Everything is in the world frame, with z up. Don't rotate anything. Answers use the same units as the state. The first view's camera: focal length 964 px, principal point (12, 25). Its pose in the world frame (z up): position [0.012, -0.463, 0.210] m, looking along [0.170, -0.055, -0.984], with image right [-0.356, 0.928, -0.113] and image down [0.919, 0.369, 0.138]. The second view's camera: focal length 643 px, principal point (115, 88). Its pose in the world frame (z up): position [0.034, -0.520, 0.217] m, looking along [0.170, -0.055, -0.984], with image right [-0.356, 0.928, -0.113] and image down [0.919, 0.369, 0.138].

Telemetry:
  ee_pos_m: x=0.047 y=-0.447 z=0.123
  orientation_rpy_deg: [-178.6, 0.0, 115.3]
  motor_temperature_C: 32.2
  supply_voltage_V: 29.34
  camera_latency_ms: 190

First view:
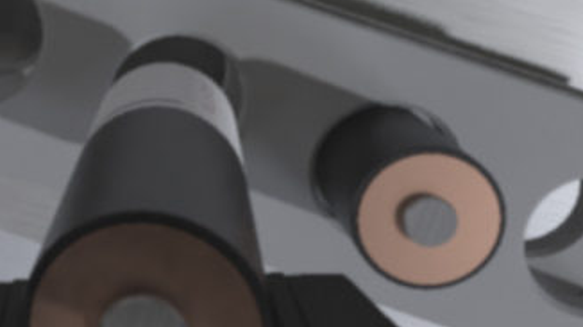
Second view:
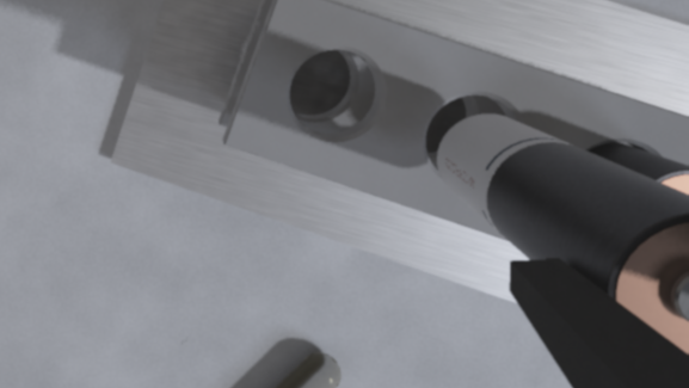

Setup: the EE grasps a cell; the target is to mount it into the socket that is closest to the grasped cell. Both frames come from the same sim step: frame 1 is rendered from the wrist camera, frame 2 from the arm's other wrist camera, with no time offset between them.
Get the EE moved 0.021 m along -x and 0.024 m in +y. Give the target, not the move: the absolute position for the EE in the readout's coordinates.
x=0.026 y=-0.423 z=0.123
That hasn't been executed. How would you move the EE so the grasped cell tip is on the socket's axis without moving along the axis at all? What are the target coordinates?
x=0.045 y=-0.445 z=0.123
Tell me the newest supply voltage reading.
29.34 V
